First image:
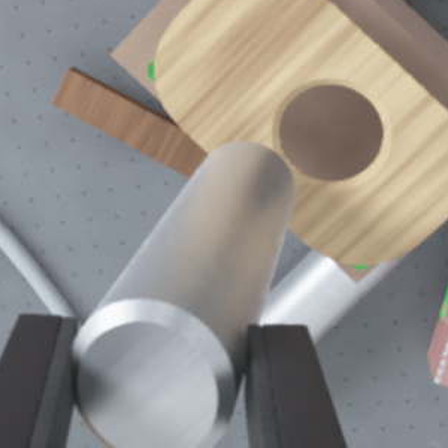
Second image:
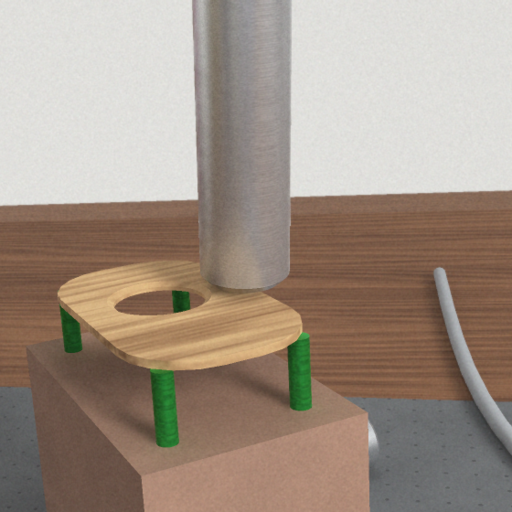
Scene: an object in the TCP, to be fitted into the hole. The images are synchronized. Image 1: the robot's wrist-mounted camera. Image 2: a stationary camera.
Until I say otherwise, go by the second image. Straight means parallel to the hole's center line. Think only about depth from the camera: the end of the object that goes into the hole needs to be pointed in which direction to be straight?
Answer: Toward the camera

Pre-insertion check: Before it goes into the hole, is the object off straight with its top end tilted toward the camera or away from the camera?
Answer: Its top end is tilted 6° toward the camera.

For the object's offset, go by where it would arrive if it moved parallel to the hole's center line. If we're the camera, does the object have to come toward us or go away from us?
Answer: toward us

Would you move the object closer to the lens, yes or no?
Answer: Yes

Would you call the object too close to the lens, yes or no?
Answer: No

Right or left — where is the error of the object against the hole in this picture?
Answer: Right

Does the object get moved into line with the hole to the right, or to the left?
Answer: left

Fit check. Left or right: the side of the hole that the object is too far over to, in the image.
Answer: Right

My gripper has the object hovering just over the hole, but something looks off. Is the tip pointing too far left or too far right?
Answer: Too far left.
